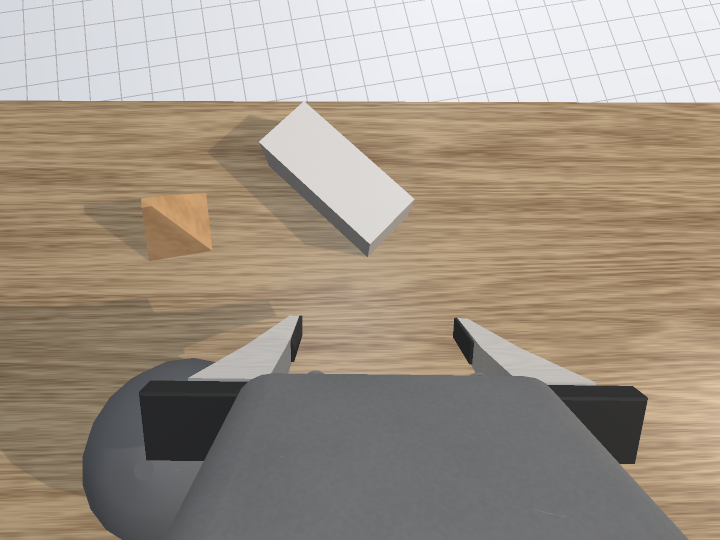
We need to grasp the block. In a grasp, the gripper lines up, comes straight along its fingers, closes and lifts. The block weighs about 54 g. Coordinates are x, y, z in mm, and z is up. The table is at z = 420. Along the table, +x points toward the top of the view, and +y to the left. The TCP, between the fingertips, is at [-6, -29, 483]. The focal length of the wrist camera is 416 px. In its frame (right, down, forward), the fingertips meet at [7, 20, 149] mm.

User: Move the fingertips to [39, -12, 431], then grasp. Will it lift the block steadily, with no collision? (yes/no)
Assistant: no
